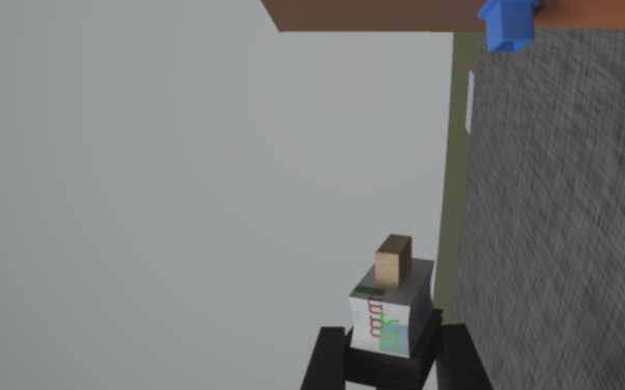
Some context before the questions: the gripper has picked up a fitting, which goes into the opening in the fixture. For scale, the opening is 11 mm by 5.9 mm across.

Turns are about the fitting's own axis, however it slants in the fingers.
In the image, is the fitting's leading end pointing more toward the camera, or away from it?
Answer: Toward

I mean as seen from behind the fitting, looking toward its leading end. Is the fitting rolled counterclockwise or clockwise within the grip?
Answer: Counterclockwise

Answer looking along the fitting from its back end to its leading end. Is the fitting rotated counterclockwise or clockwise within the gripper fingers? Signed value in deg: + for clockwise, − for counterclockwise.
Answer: -21
